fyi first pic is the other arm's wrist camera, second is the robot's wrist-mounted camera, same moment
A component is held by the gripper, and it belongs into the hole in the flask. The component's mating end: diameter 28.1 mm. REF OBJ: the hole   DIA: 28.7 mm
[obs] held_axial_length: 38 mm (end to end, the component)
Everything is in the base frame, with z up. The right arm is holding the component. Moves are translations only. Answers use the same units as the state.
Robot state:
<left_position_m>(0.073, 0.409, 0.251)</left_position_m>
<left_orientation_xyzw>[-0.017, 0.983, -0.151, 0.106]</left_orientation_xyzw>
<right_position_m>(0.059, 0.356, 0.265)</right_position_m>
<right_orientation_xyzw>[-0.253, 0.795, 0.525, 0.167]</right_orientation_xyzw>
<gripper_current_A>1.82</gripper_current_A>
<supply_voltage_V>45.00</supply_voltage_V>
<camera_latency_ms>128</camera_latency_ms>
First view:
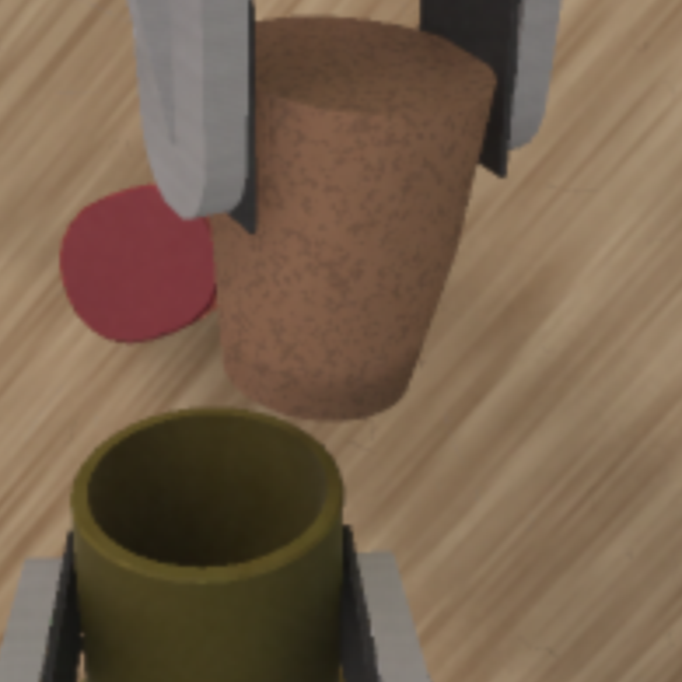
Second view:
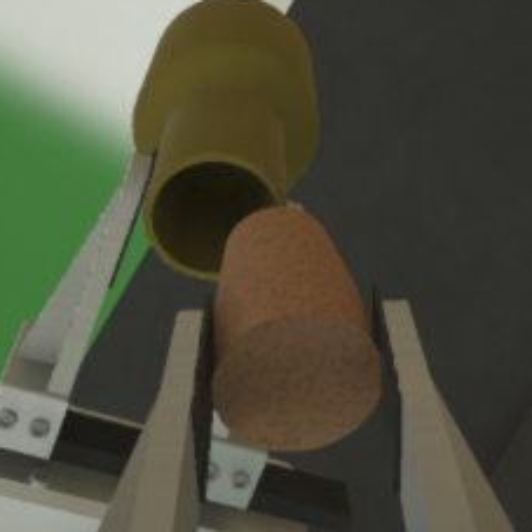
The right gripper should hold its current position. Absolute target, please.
(0.059, 0.356, 0.265)
